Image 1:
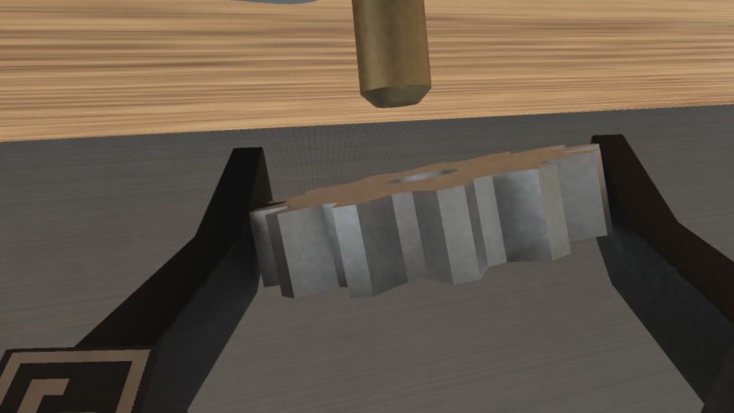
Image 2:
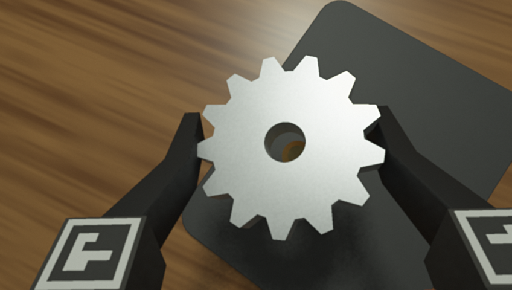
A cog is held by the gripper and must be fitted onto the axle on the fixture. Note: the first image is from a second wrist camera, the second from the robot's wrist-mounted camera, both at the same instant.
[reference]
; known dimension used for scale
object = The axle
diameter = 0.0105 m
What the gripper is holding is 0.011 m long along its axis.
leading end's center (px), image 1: (420, 176)
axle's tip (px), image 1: (397, 104)
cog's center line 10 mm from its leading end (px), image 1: (433, 242)
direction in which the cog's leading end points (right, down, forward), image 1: [-0.19, -0.98, -0.11]
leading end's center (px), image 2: (289, 150)
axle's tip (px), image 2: (297, 155)
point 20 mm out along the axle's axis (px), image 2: (298, 145)
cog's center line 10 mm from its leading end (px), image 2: (285, 142)
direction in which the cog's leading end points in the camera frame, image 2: [0.20, 0.24, 0.95]
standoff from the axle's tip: 10.8 mm
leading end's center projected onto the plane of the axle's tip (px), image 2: (289, 155)
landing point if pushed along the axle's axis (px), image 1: (414, 103)
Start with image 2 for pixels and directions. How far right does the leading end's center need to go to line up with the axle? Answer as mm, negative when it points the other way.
2.5
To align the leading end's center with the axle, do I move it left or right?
right
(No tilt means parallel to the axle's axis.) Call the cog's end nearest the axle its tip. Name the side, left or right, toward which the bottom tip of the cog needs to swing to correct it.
left
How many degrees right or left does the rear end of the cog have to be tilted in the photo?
5.6° right.
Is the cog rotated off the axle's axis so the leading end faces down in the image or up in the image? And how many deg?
down, 4.6 degrees
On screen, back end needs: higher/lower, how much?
Lower, 4.6°
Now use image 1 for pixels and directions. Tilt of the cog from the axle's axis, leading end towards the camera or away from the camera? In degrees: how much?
towards, 4.8 degrees
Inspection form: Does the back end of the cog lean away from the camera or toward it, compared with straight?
The back end leans 4.8° away from the camera.
